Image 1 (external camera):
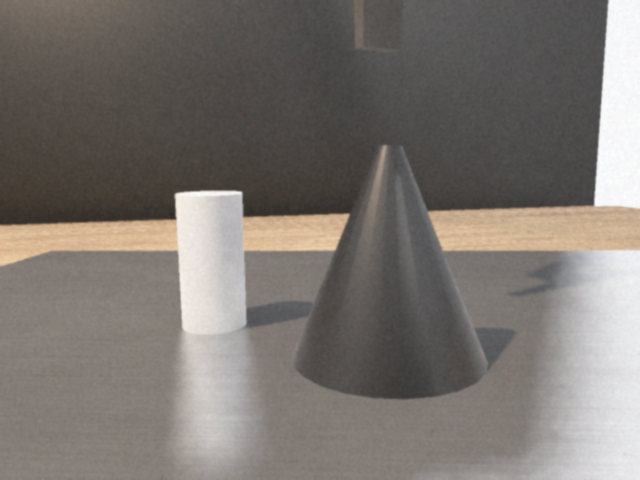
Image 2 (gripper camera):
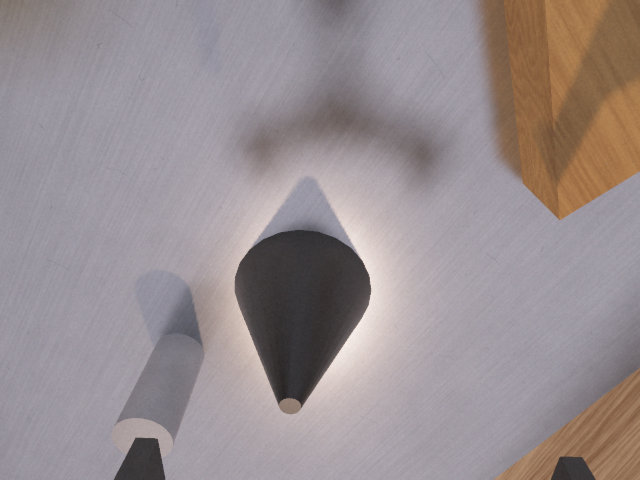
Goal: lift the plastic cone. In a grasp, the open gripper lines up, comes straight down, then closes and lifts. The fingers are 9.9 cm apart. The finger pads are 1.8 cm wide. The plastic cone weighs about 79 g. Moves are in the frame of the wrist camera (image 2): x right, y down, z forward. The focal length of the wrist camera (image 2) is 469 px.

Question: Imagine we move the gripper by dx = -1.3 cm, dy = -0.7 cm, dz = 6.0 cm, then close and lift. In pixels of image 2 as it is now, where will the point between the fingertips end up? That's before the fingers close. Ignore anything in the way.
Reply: [309, 375]

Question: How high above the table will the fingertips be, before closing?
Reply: 5.1 cm

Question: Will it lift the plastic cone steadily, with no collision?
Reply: Yes
